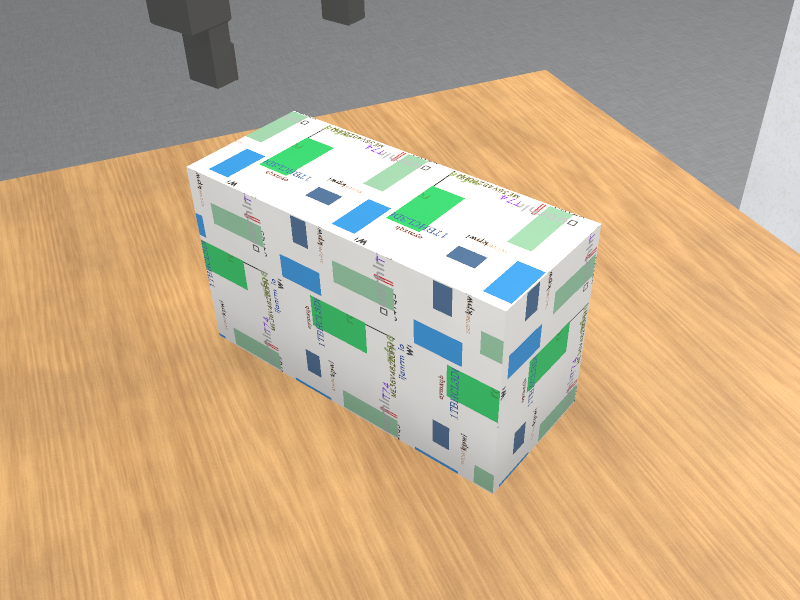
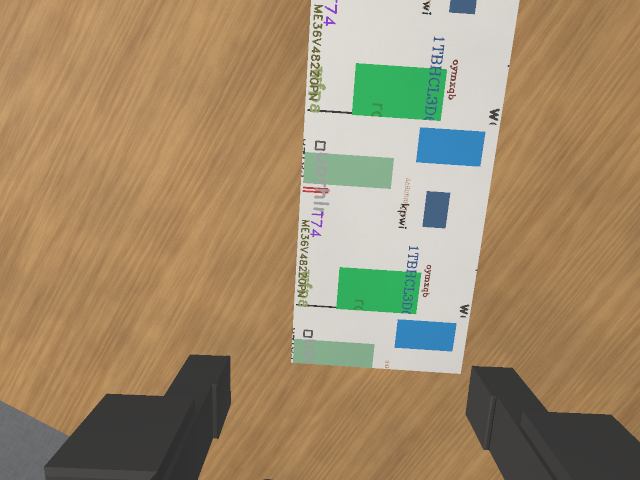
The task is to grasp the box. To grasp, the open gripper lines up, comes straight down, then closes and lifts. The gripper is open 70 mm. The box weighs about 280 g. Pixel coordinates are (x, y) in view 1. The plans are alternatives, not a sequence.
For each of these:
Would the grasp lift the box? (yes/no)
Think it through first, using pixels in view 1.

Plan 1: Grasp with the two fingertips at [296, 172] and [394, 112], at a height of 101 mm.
Way in: clear.
Between the pads: nothing. They close 2 mm short of it.
Answer: no

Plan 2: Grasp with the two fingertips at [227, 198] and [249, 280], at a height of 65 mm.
Way in: clear.
The fingers overlap it by 33 mm from their tips.
They meet a corner or a slope.
That's too steep for friction to hold.
Answer: no
